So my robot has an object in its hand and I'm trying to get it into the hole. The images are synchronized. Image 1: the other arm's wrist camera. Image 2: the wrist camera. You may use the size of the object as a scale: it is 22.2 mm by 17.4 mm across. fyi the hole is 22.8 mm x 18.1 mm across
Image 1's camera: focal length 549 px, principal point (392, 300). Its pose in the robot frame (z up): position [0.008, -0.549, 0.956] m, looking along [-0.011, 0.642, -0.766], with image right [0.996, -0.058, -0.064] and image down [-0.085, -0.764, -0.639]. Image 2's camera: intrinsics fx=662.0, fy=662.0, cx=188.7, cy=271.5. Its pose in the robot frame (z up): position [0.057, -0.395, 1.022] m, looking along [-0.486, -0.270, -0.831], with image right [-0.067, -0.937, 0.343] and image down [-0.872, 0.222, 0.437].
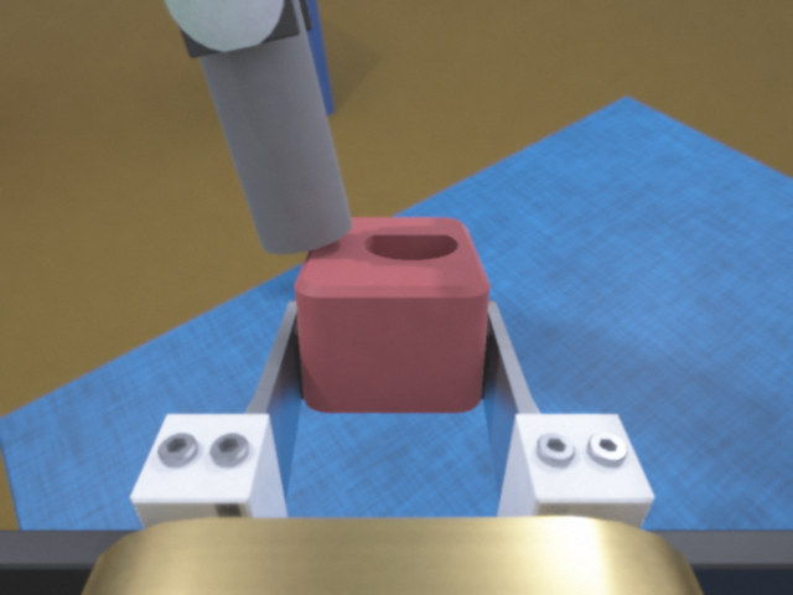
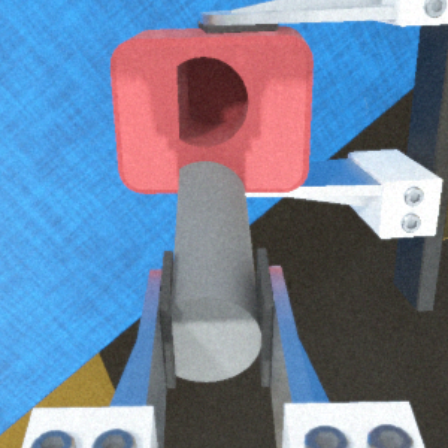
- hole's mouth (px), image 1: (410, 243)
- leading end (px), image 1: (307, 233)
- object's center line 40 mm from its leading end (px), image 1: (255, 54)
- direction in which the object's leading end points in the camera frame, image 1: [0.19, 0.86, 0.47]
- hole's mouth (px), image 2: (203, 103)
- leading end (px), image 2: (204, 198)
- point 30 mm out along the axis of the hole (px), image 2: (193, 129)
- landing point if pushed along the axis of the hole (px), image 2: (205, 196)
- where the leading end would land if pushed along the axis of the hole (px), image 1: (307, 243)

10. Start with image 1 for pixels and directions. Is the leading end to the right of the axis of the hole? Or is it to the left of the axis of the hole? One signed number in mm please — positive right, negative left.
-24.8

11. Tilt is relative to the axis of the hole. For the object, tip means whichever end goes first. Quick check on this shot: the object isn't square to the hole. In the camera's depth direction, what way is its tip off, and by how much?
Away from the camera, 3°

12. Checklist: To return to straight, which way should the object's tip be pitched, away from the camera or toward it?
The tip should be pitched 3° toward the camera.

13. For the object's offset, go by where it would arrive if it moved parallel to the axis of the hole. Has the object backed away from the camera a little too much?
Yes

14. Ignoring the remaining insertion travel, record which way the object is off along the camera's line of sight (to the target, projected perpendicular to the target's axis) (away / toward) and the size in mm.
Away, 1.8 mm

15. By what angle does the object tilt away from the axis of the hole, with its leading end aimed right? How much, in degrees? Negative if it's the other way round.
11

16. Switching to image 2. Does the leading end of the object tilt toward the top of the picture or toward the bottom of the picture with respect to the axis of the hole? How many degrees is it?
up, 11°
